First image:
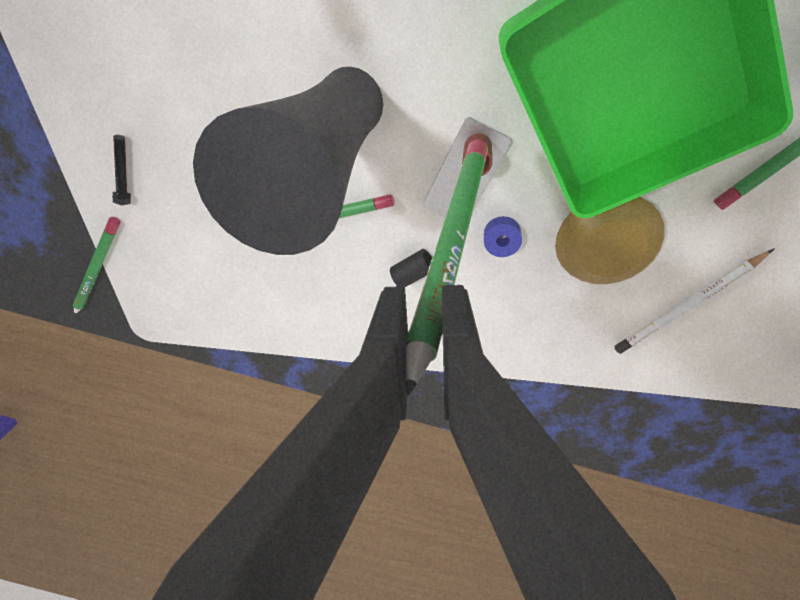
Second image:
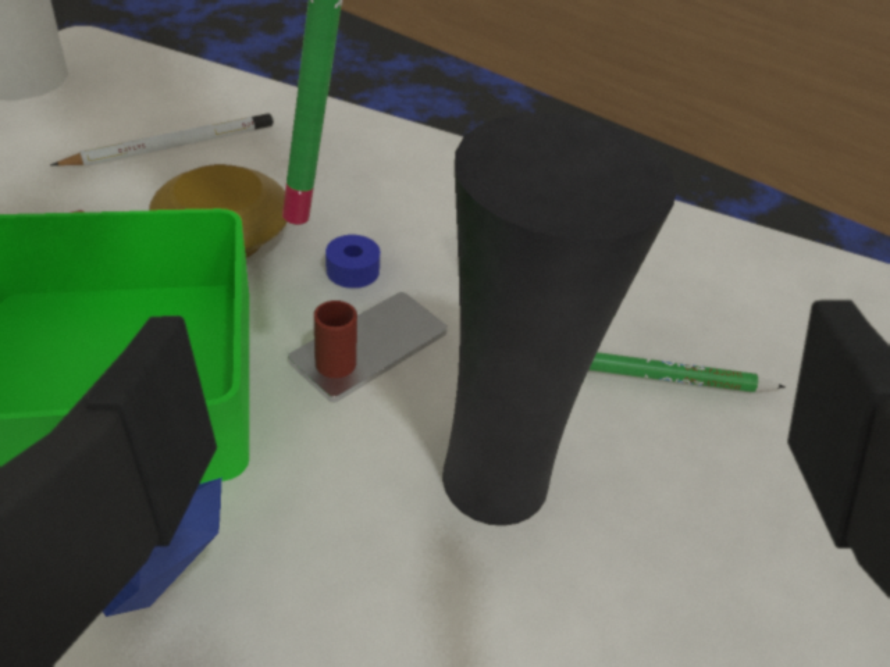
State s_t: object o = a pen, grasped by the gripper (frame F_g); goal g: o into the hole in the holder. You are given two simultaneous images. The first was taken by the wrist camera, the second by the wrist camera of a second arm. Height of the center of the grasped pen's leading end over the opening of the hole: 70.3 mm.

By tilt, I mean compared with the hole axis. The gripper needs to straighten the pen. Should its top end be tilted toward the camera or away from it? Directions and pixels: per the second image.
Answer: toward
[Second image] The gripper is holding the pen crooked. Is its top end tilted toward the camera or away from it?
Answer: away
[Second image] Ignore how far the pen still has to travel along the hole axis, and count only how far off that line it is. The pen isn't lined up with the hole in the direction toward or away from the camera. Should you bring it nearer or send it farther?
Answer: Farther
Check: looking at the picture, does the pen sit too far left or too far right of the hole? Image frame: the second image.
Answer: Too far left
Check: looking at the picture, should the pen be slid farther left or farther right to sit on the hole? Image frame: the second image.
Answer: Farther right
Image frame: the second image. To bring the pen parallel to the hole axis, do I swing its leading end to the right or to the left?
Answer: Right
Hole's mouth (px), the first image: (477, 162)
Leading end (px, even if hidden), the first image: (478, 148)
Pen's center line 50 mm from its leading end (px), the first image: (461, 205)
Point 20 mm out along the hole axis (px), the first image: (476, 174)
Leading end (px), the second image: (295, 219)
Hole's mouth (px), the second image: (335, 314)
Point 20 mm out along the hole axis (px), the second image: (335, 278)
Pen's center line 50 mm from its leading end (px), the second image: (314, 78)
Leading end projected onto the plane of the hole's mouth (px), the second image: (302, 362)
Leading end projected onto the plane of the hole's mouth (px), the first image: (479, 109)
